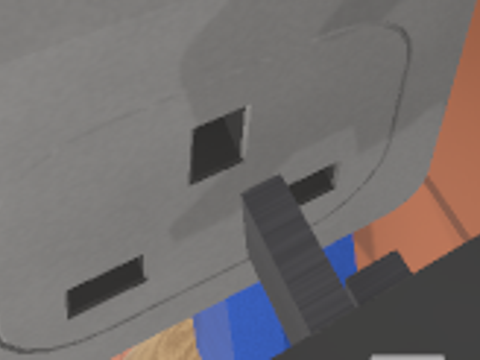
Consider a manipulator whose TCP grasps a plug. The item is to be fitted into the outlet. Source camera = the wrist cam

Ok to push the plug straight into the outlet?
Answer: No. Tilt the plug's back end 3 deg to the left and 14 deg further from the camera, pivoting on its leading end. Twist it 3 deg clockwise, as seen from its back end. Move the plug 1.6 mm to the left and 1.1 mm nearer to the camera. Then push it straight in.
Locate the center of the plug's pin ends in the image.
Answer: [267, 265]
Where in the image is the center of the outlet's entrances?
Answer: [216, 187]
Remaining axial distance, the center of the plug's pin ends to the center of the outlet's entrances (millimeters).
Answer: 9.0 mm
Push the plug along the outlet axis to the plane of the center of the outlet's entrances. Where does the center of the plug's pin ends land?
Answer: [233, 182]
